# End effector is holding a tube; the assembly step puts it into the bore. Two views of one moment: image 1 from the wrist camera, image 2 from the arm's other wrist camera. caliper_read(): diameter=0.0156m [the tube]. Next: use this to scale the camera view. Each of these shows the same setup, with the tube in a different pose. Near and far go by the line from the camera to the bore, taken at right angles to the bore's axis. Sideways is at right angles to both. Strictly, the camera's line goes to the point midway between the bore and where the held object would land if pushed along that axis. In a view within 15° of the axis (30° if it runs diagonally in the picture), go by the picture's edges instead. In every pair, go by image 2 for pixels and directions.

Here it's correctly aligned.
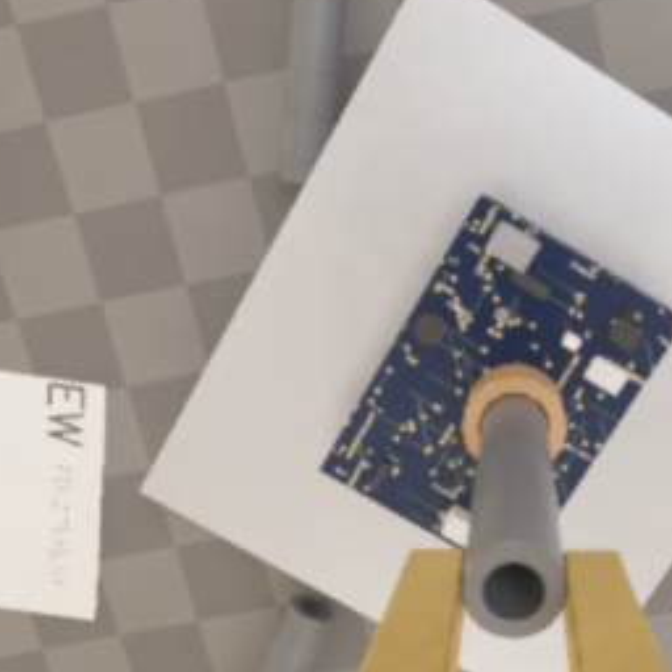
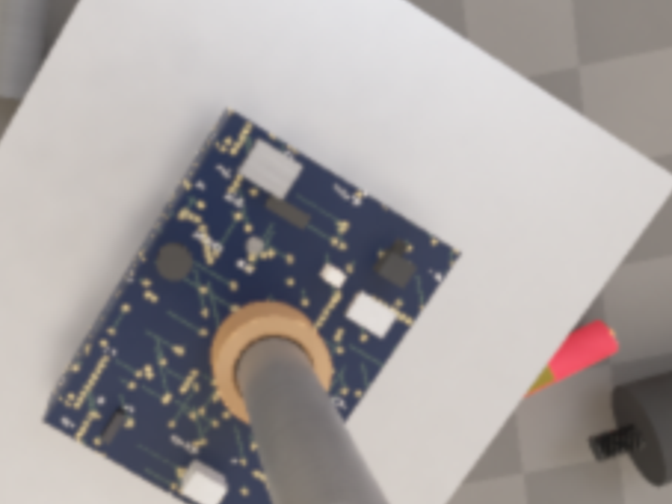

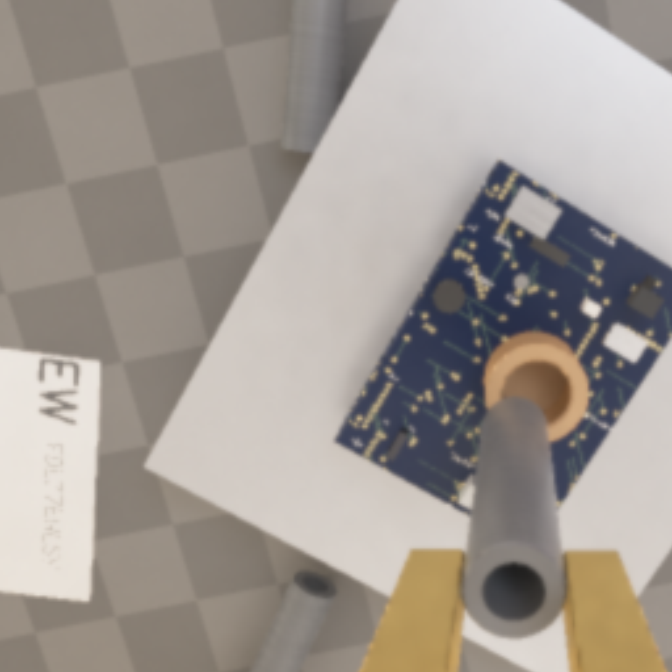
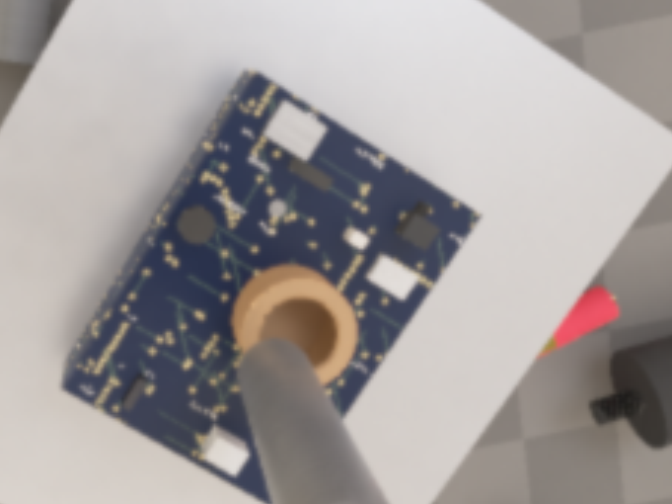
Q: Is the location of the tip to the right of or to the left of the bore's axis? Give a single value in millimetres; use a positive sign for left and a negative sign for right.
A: 5.4
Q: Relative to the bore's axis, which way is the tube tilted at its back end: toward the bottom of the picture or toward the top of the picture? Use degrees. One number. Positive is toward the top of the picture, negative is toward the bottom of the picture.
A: 1
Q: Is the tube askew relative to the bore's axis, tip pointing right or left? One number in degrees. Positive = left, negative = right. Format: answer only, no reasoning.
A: -3
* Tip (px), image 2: (274, 374)
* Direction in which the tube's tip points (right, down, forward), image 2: [0.01, -0.23, 0.97]
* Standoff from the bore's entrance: 1.4 mm

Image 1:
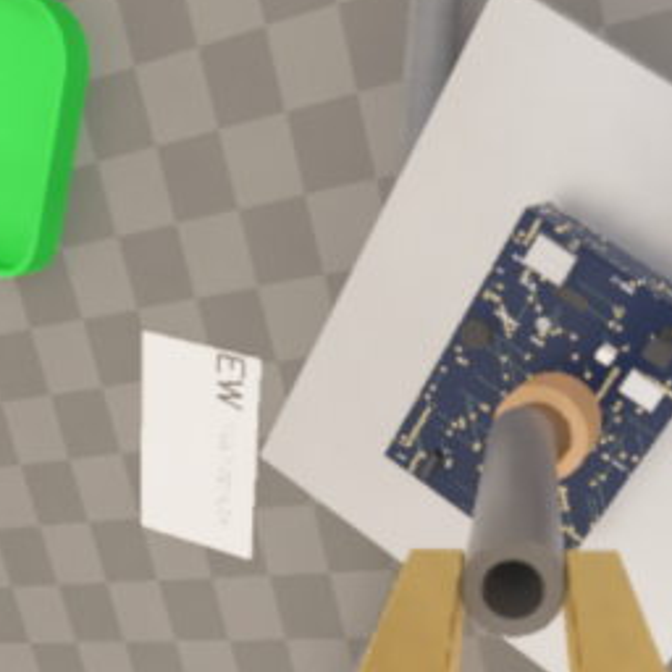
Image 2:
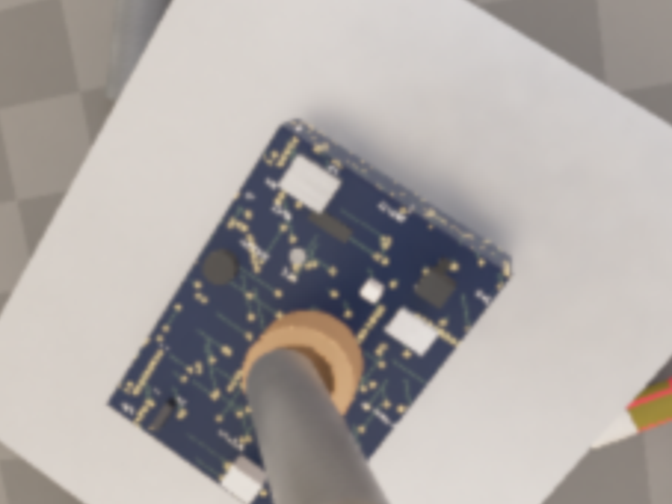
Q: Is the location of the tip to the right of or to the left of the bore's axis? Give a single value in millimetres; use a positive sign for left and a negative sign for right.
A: 1.7
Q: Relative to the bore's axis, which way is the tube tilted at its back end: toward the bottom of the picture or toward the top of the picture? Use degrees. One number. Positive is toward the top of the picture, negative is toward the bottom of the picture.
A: 4
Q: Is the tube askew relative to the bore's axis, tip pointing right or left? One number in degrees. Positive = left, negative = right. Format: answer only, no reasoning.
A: 17
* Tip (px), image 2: (282, 384)
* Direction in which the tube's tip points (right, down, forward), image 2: [0.03, -0.20, 0.98]
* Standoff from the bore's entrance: 8.6 mm

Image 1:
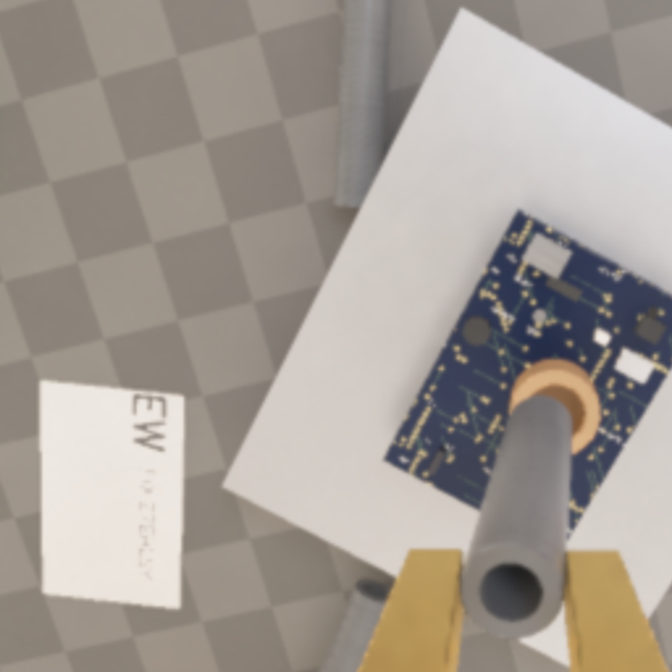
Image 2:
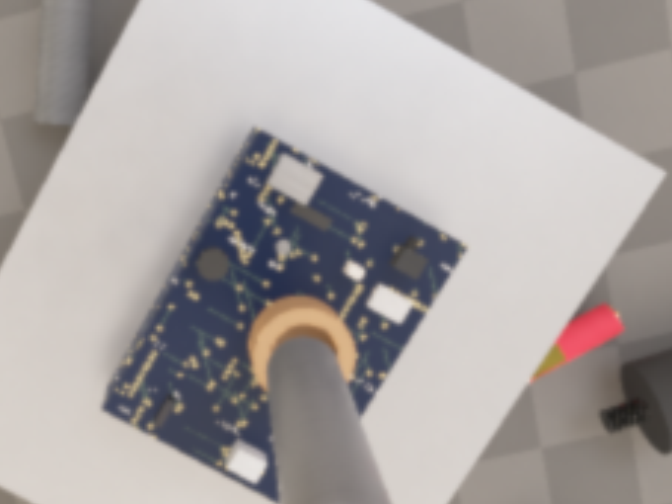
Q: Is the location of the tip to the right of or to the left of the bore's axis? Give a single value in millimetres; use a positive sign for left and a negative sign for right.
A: 1.6
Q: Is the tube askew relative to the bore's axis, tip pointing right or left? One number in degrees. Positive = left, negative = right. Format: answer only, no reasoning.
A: -3
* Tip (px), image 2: (302, 372)
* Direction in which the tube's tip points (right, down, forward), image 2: [0.09, -0.23, 0.97]
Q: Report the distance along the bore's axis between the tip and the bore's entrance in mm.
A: Unclear from this far: roughly 18 to 44 mm. A closer look would help.

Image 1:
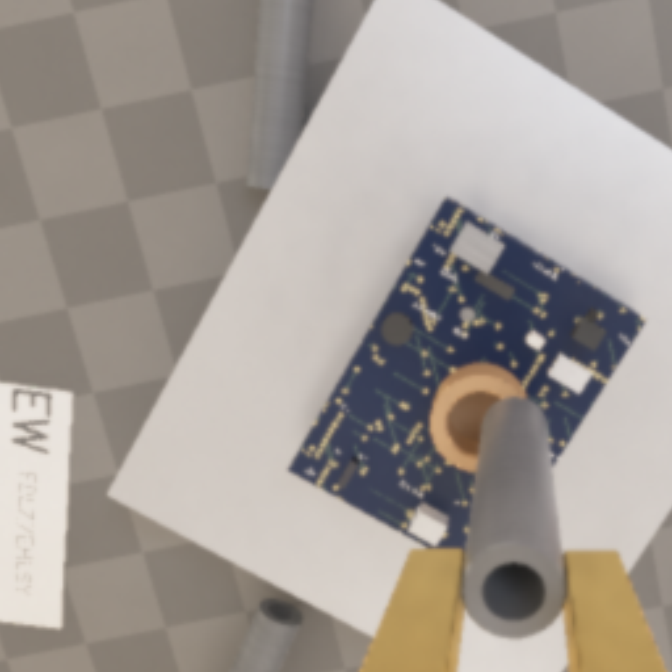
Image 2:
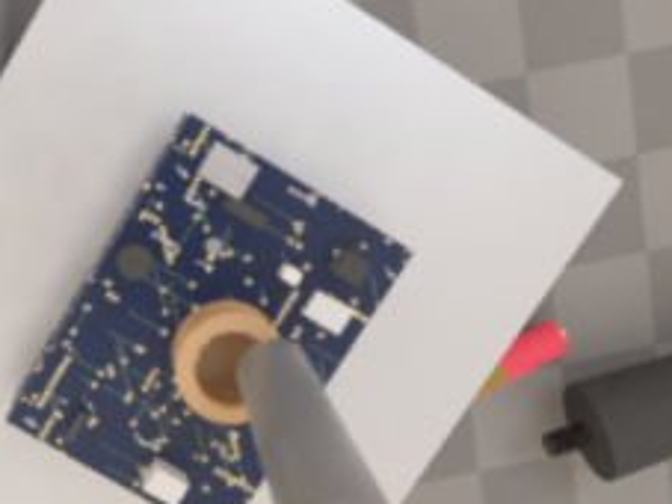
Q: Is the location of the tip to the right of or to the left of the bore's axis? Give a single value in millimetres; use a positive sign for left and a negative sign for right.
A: -7.4
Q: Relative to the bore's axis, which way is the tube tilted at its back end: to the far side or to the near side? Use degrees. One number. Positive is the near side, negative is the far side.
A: 0
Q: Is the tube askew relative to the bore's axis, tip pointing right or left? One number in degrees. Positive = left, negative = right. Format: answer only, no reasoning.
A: -2
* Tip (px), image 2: (274, 374)
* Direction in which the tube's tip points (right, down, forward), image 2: [0.01, -0.23, 0.97]
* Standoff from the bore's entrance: 5.2 mm
